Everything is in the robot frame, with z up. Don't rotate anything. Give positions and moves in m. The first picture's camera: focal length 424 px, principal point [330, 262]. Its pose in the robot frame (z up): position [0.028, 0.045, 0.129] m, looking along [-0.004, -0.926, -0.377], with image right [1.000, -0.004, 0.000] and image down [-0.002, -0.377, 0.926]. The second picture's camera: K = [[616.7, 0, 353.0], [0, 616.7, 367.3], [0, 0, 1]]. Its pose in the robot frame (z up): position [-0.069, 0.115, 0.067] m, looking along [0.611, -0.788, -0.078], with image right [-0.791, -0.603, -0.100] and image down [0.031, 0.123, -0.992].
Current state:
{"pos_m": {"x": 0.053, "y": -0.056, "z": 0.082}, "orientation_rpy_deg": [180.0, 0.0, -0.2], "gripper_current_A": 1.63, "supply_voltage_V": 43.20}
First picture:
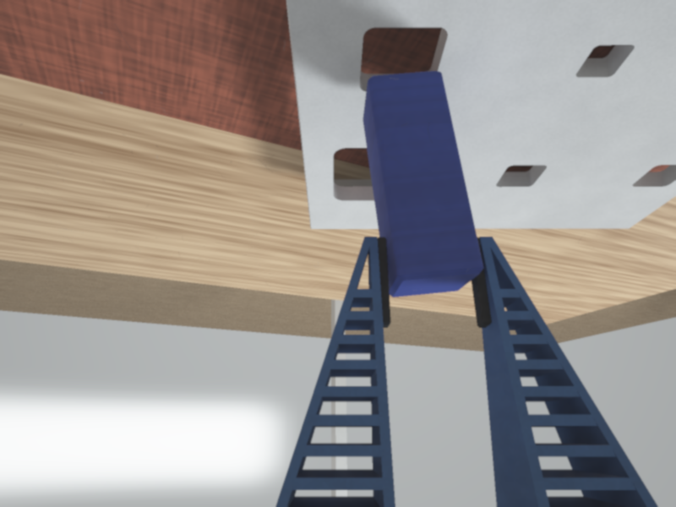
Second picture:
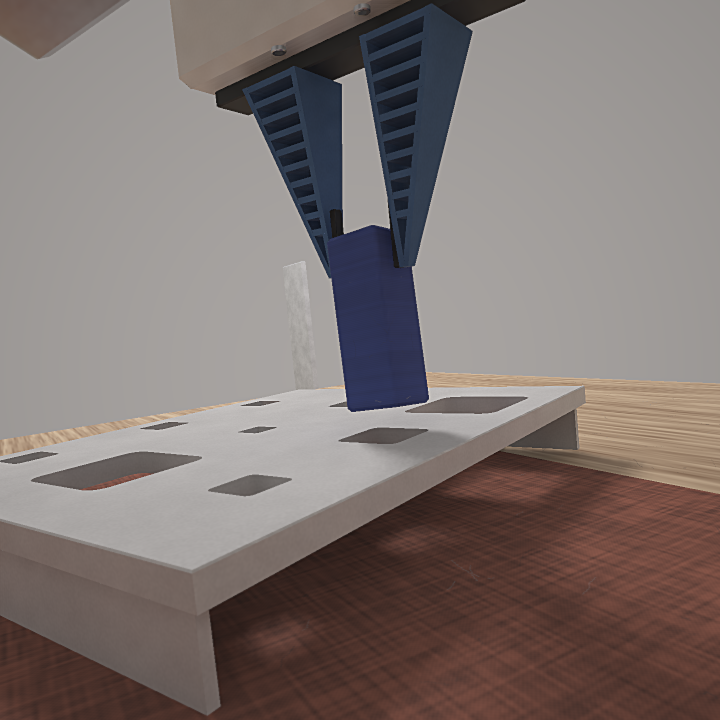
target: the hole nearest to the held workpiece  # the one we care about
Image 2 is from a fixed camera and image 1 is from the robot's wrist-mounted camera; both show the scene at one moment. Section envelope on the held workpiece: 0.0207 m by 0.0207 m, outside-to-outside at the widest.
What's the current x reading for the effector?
0.053
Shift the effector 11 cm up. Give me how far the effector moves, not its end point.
{"x": 0.000, "y": 0.000, "z": 0.110}
